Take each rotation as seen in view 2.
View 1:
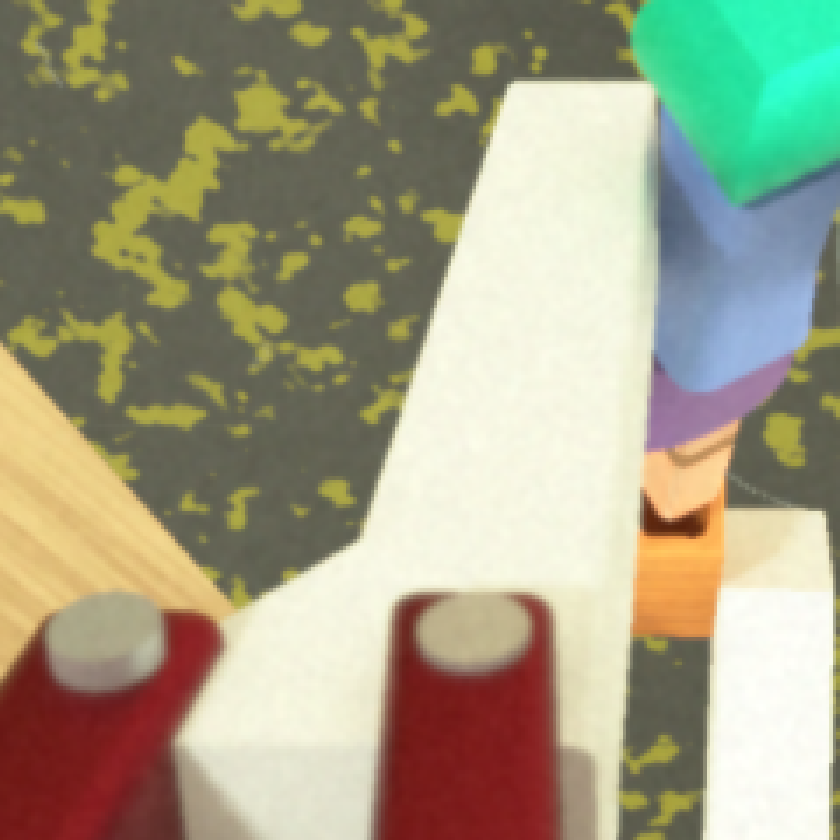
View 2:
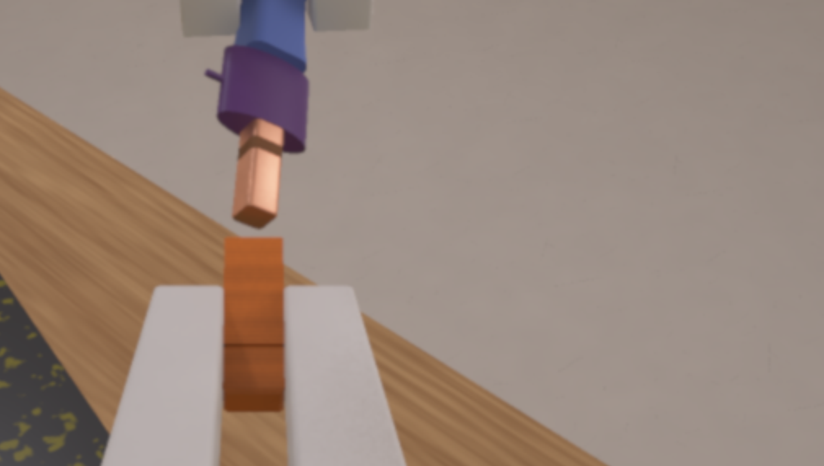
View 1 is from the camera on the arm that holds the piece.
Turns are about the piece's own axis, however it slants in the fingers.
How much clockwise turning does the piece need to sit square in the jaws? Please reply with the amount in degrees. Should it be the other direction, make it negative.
-32
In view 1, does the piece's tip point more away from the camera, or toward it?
Away
